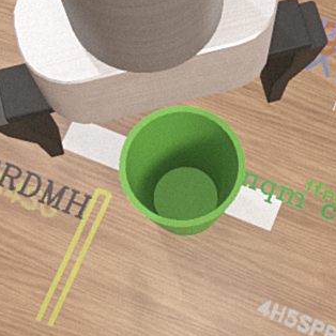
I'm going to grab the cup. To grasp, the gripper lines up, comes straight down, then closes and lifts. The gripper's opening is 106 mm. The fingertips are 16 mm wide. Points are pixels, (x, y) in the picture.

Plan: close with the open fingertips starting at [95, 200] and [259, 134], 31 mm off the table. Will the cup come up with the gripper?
Yes.
